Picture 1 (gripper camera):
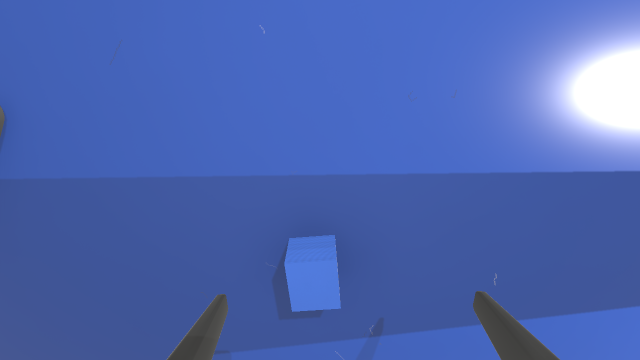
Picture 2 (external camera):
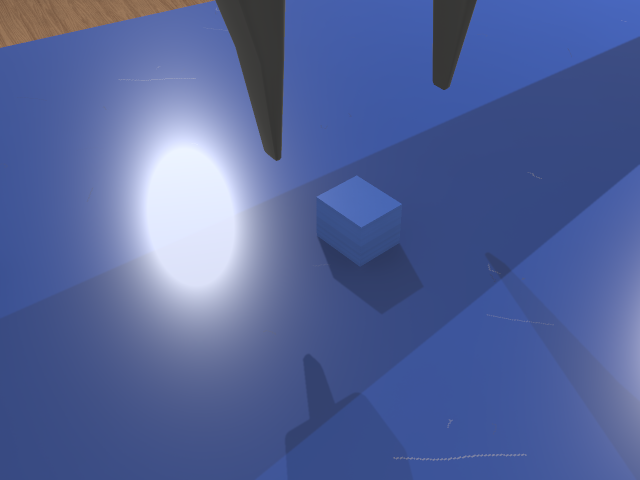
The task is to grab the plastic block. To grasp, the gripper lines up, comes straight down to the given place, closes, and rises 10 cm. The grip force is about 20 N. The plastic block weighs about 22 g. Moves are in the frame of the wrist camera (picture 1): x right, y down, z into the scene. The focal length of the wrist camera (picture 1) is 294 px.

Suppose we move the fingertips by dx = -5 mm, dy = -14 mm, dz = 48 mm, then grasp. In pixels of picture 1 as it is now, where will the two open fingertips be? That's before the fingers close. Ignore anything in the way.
[244, 245] and [423, 243]

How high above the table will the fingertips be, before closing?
8 mm

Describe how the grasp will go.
It's held firmly, and lifts cleanly.
